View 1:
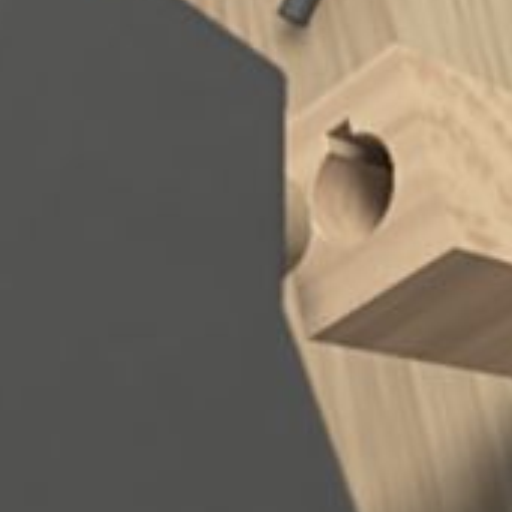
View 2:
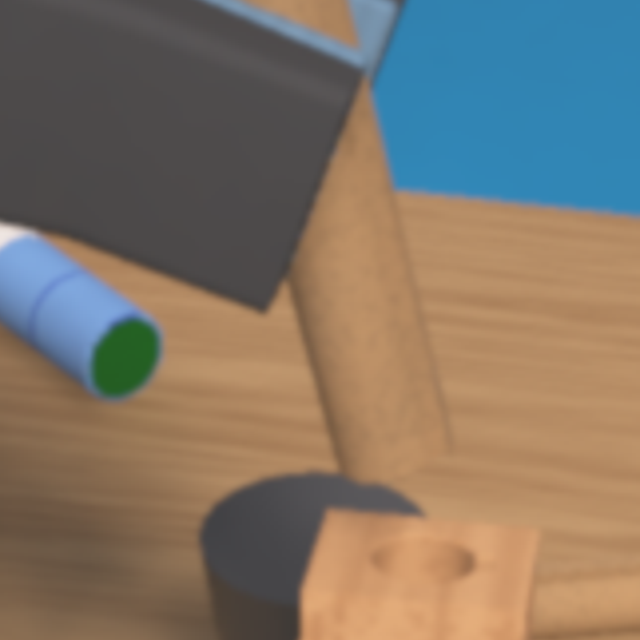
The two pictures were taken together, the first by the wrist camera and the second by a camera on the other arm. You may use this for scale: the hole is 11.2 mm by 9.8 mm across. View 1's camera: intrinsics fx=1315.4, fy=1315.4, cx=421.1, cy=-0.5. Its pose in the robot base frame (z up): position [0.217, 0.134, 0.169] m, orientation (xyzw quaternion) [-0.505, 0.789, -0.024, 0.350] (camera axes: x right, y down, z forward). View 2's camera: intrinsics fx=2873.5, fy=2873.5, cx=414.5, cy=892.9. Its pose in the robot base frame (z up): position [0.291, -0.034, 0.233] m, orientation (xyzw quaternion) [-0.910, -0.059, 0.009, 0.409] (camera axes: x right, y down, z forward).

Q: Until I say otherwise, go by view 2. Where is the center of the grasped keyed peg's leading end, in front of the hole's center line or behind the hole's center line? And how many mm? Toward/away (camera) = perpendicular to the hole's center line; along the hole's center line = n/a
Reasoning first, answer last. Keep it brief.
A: View 2: tip at x=387, y=454, hole at x=424, y=558
View 1: tip at x=262, y=227, hole at x=351, y=188
Let g be the gap along the axis, d the offset away from view 2's camera, and s the offset to the right in view 2
s ≈ -3.9 mm
In view 2 it looks 9.2 mm out along the axis: 0.9 g + 0.44 d = 9.2
In view 1 it looks 5.0 mm across the axis (down is positive): 0.73 d - 0.69 s = 5.0
Solving: g = 8.7 mm, d = 3.2 mm
Answer: 3.2 mm behind

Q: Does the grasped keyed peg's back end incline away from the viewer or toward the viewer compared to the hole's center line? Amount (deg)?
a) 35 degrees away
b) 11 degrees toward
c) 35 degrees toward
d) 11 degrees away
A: b

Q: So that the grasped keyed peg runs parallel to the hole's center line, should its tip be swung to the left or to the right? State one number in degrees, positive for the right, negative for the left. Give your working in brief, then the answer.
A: Tip at x=387, y=454
20 mm back along its center line: x=338, y=267
If it were straight, that would be at x=397, y=243
The difference has a component of 57.0 px to the left
At about 11.52 px/mm, that's 57.0 / 11.52 = 4.9 mm
Its back end leans asin(4.9 / 20) = 14° that way, so its tip points to the right
Answer: -14

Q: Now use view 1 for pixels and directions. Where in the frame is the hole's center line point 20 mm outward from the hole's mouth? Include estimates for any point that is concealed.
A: x=169, y=131

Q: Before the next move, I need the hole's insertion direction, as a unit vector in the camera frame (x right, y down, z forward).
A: [0.65, 0.31, 0.70]

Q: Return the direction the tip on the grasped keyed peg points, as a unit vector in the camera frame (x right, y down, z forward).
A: [0.40, 0.23, 0.88]

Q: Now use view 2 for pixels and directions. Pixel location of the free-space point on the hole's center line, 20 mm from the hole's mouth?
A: x=435, y=353

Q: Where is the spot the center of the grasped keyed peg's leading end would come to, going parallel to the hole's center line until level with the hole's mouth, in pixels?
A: x=383, y=540

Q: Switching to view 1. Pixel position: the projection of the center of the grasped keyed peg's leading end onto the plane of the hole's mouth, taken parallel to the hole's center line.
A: x=337, y=247

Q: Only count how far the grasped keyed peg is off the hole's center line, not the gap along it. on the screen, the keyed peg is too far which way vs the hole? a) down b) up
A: a

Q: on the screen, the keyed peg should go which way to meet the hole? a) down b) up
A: b
